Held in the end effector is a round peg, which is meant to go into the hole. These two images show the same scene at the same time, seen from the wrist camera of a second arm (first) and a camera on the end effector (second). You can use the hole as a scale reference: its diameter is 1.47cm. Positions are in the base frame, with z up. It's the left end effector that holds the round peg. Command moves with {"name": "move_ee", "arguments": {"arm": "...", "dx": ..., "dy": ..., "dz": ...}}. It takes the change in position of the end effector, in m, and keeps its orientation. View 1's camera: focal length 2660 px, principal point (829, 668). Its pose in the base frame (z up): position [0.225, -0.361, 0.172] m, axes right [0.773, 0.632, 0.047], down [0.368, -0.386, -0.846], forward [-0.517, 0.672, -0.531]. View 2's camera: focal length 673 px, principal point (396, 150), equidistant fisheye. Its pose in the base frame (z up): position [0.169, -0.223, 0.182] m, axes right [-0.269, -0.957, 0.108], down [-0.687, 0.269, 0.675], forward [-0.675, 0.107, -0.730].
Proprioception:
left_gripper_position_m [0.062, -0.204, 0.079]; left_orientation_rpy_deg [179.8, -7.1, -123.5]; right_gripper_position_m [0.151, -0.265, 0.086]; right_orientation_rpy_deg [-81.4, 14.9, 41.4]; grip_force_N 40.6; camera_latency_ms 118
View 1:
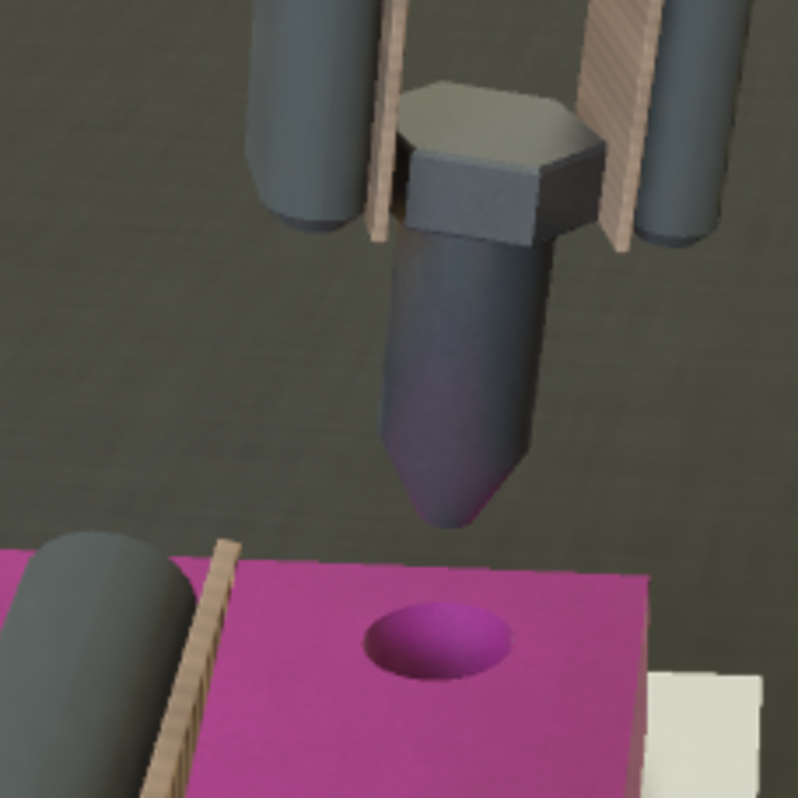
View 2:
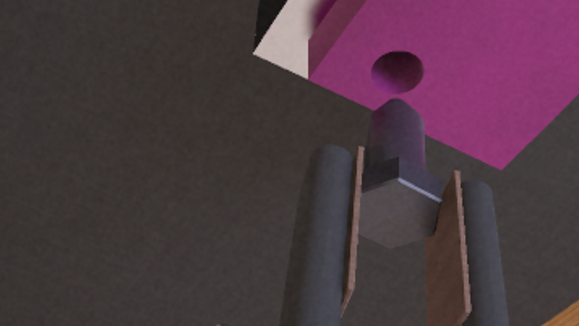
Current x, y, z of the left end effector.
[0.062, -0.204, 0.079]
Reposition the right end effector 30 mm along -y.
{"name": "move_ee", "arguments": {"arm": "right", "dx": 0.000, "dy": -0.030, "dz": 0.000}}
